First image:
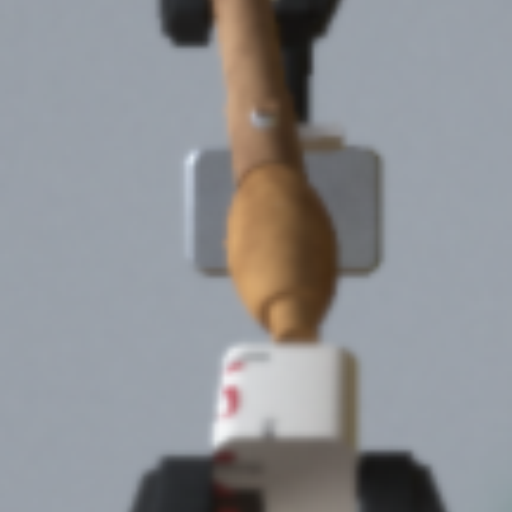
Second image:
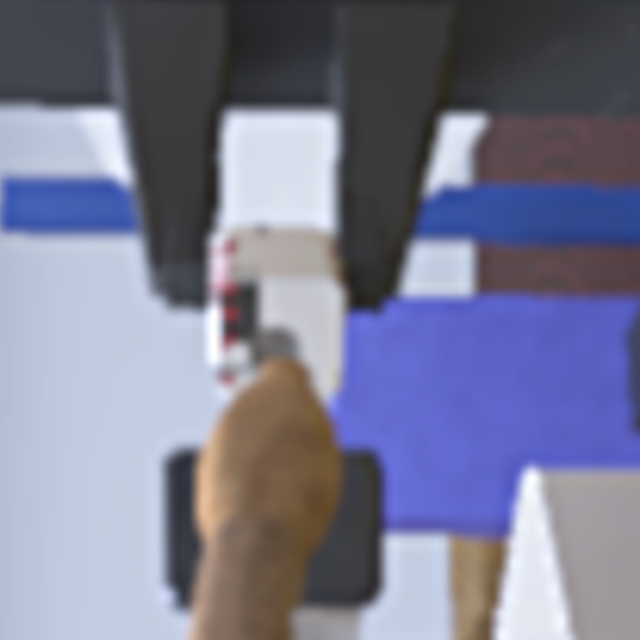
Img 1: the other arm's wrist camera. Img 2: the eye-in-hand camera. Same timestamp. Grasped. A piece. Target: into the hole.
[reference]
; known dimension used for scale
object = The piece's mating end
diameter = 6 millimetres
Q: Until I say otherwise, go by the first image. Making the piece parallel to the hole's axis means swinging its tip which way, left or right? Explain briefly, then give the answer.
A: Tip at (297, 342)
50 mm back along its center line: (259, 108)
If it were straight, that would be at (310, 149)
The difference has a component of 53.3 px left
At about 6.51 px/mm, that's 53.3 / 6.51 = 8.2 mm
Its back end leans asin(8.2 / 50) = 9° that way, so its tip points right
So: Left

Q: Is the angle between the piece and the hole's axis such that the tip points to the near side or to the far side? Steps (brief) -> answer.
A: Tip at (297, 342)
50 mm back along its center line: (259, 108)
If it were straight, that would be at (310, 149)
The difference has a component of 40.0 px to the near side
At about 5.72 px/mm, that's 40.0 / 5.72 = 7.0 mm
Its back end leans asin(7.0 / 50) = 8° that way, so its tip points to the far side
So: Far side

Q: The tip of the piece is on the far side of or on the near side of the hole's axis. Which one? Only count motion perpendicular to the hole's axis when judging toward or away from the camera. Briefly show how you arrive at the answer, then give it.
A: Tip at (297, 342), hole at (285, 390)
Gap along the axis ≈ 13.8 mm
Pushed straight in, it lands at (293, 412)
Its miss has a component of 21.9 px to the far side
Scale that way ≈ 6.45 px/mm
Offset = 21.9 / 6.45 = 3.4 mm
So: Far side
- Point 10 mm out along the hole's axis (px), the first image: (289, 338)
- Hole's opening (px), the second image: (274, 350)
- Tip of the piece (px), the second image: (287, 376)
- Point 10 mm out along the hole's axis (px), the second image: (278, 388)
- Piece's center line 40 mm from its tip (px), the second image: (245, 614)
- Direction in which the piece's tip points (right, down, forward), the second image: [0.11, -0.71, 0.69]
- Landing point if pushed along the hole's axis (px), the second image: (281, 324)
